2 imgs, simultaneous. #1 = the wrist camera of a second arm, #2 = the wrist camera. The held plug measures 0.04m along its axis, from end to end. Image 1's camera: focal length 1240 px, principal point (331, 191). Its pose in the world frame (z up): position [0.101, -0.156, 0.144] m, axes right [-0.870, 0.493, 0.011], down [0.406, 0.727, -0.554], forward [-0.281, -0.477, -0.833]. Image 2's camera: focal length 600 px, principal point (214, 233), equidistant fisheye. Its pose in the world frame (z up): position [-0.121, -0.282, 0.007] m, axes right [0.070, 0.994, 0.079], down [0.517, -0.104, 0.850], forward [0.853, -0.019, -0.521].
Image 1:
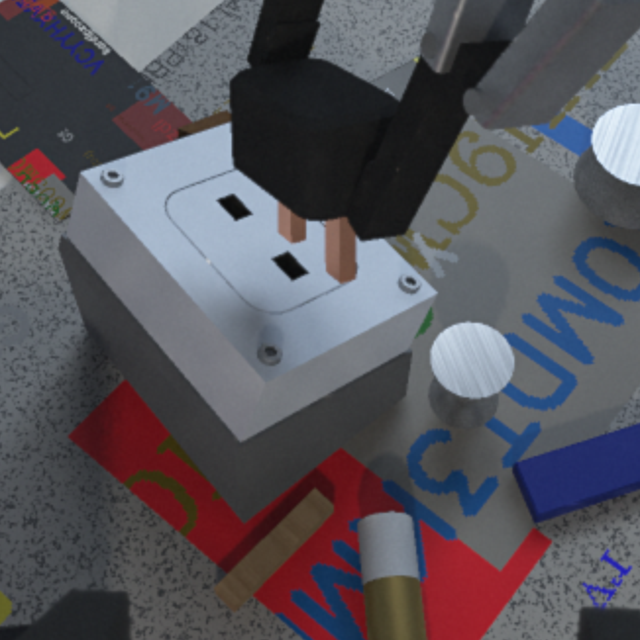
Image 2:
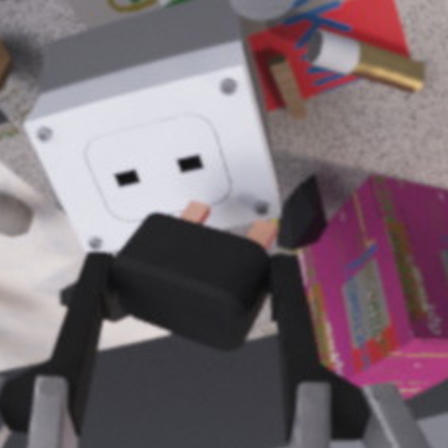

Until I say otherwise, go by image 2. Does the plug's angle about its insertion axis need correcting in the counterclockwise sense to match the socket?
Yes.

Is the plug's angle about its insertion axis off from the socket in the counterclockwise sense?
No.
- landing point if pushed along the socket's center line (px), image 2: (233, 180)

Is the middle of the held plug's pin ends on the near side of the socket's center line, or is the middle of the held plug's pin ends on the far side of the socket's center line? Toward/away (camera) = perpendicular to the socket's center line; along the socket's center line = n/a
far side
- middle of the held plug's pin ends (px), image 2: (233, 215)
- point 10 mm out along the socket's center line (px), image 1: (272, 207)
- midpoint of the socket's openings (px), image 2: (158, 171)
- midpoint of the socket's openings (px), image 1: (261, 236)
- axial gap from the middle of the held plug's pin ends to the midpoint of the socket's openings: 20 mm

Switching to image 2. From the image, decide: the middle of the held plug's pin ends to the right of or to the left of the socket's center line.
right
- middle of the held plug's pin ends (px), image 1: (315, 257)

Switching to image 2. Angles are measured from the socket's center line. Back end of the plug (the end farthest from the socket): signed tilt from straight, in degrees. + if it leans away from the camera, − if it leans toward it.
9°
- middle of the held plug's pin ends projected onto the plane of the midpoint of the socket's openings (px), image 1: (291, 314)

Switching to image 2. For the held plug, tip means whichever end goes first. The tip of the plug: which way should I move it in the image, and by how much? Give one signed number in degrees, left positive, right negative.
23°

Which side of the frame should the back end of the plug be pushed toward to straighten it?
Right

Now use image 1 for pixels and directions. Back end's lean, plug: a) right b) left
b

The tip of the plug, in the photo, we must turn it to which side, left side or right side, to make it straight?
left
